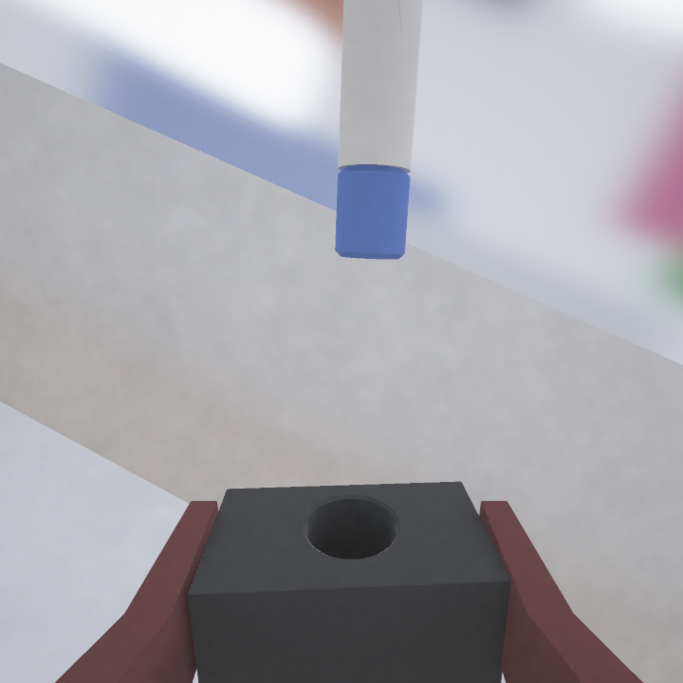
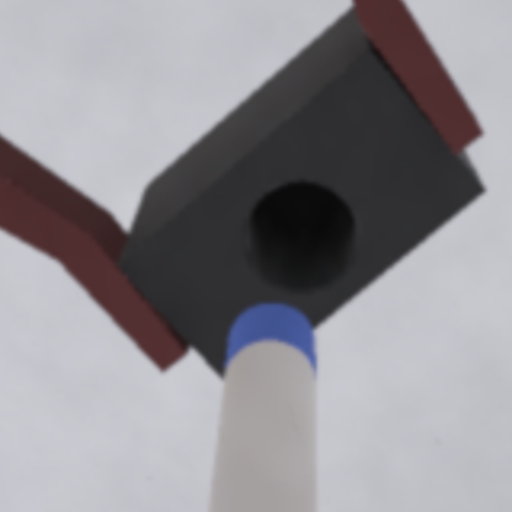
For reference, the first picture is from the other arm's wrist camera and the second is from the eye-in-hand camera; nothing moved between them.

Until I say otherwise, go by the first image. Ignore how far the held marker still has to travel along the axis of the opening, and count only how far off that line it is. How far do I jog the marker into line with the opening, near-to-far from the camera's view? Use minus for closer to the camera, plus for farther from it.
+3.3 mm
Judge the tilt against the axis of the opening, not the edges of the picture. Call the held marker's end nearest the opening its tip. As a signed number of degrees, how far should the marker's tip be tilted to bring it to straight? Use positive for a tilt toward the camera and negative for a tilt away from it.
-2.3°
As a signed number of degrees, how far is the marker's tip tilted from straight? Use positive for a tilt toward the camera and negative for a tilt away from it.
+2.3°
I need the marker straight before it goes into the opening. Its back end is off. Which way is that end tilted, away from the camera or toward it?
Away from the camera.
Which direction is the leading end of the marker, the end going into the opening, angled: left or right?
left
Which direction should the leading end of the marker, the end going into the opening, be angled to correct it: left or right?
right
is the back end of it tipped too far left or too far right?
right
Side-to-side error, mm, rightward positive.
3.5 mm
